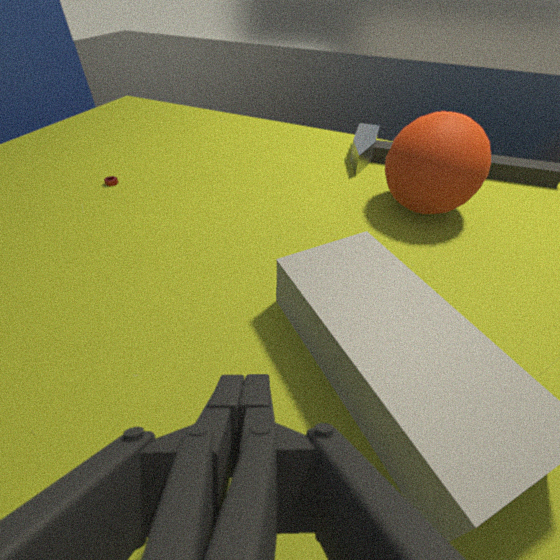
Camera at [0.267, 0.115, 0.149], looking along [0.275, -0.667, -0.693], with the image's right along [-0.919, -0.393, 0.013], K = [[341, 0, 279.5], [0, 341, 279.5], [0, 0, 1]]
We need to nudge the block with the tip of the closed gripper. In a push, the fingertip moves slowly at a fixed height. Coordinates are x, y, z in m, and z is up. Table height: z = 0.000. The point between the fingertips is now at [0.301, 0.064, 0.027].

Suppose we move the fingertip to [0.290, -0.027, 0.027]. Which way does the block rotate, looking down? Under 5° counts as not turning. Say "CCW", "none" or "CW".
CW

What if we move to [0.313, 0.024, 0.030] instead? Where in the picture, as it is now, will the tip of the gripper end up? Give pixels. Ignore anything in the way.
[263, 313]

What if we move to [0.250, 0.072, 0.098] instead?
[466, 362]
